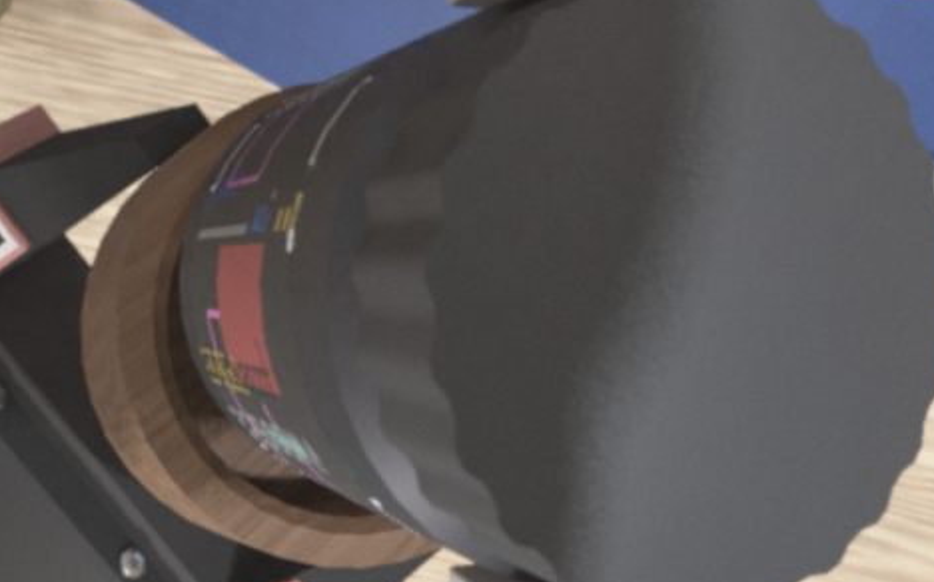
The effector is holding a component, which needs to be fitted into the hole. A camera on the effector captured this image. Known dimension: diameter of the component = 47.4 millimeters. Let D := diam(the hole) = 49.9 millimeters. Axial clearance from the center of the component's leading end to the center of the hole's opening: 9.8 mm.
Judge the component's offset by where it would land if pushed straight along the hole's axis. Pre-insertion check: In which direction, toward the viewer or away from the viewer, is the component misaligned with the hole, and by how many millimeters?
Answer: Toward the viewer, 2.0 mm
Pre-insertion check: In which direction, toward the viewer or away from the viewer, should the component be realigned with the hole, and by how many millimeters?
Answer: Away from the viewer, 2.0 mm
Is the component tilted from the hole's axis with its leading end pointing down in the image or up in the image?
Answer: up
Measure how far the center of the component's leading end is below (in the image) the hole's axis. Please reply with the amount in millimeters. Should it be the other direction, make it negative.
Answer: -4.3
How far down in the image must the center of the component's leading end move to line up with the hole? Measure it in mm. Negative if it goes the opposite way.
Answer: 4.3
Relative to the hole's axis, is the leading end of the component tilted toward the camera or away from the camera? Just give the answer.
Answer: away
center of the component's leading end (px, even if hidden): (379, 281)
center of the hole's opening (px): (370, 318)
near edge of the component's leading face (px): (197, 314)
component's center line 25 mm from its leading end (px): (474, 283)
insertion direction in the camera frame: [-0.50, 0.10, 0.86]
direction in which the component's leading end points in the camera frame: [-0.48, 0.00, 0.88]
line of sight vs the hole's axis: 23°
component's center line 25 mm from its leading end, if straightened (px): (481, 257)
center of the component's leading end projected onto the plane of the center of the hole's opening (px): (348, 288)
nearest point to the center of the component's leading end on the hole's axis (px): (402, 313)
